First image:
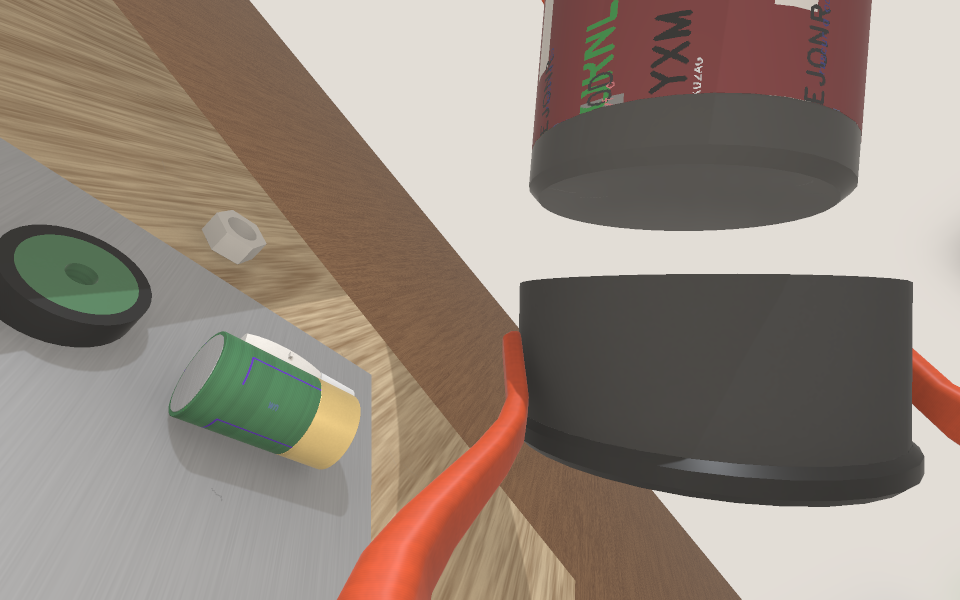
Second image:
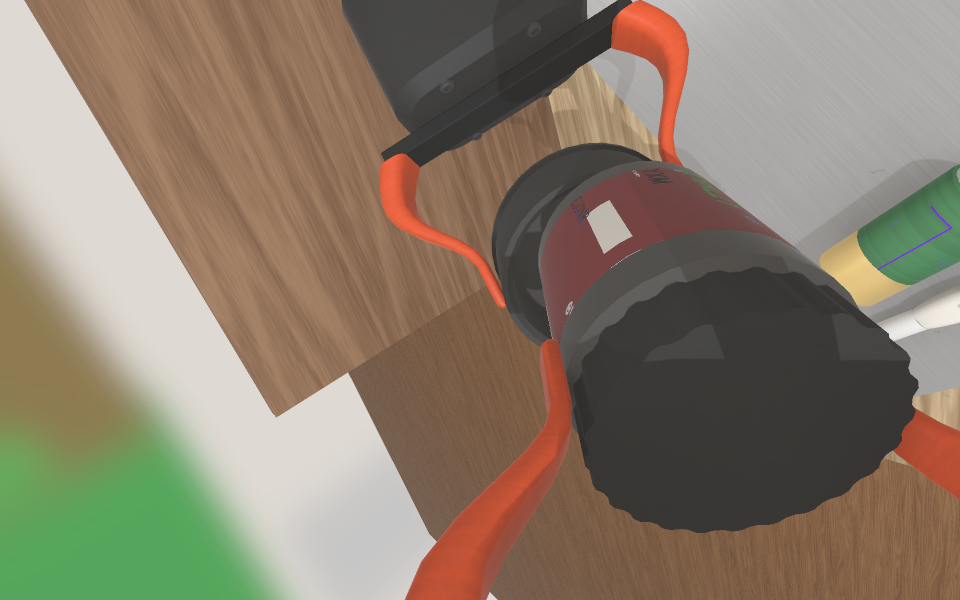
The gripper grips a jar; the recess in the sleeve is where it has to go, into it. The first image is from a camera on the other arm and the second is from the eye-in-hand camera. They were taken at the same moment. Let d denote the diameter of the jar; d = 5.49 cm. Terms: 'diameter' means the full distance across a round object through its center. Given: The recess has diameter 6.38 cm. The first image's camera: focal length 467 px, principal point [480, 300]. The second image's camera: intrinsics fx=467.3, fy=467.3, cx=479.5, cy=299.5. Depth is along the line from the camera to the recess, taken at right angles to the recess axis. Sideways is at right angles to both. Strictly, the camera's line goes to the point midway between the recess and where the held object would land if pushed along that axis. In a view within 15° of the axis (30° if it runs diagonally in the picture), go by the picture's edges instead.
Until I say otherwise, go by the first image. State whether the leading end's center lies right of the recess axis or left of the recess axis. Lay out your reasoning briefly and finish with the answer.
Leading end at [672, 206], recess at [686, 285]
Gap along the axis ≈ 14.4 mm
Pushed straight in, it lands at [671, 282]
Its miss has a component of 14.9 px left
Scale that way ≈ 5.36 px/mm
Offset = 14.9 / 5.36 = 2.8 mm
Answer: left
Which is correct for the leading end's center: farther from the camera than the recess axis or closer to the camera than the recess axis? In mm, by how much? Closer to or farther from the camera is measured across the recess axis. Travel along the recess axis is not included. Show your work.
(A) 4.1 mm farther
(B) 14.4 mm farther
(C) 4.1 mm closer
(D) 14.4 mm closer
The first image: leading end at [672, 206], recess at [686, 285]
The second image: leading end at [630, 252], recess at [607, 275]
Let g be the gap along the axis, d the offset away from the first image's camera, and s the offset to the right in the first image
s ≈ -2.8 mm
In the first image it looks 15.1 mm out along the axis: 1.0 g - 0.05 d = 15.1
In the second image it looks -2.4 mm out along the axis: 0.52 g + 0.76 d - 0.39 s = -2.4
Solving: g = 14.4 mm, d = -14.4 mm
Answer: D
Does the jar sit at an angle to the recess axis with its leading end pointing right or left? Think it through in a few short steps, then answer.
Leading end at [672, 206]
30 mm back along its center line: [685, 50]
If it were straight, that would be at [674, 49]
The difference has a component of 10.7 px right
At about 5.78 px/mm, that's 10.7 / 5.78 = 1.9 mm
Its back end leans asin(1.9 / 30) = 4° that way, so its leading end points left
Answer: left
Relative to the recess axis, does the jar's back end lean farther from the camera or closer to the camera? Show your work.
Leading end at [672, 206]
30 mm back along its center line: [685, 50]
If it were straight, that would be at [674, 49]
The difference has a component of 2.2 px farther from the camera
At about 2.68 px/mm, that's 2.2 / 2.68 = 0.8 mm
Its back end leans asin(0.8 / 30) = 2° that way, so its leading end points closer to the camera
Answer: farther
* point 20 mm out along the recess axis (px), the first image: [687, 193]
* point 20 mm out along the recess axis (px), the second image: [625, 304]
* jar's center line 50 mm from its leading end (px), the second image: [693, 358]
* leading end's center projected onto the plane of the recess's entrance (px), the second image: [616, 234]
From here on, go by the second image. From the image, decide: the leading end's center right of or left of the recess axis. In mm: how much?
right, 0.9 mm
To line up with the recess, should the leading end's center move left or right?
left
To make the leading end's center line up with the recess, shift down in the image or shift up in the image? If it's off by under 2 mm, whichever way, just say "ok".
down
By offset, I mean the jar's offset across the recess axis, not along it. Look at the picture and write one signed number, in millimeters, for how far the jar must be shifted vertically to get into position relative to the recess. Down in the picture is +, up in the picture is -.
+14.8 mm
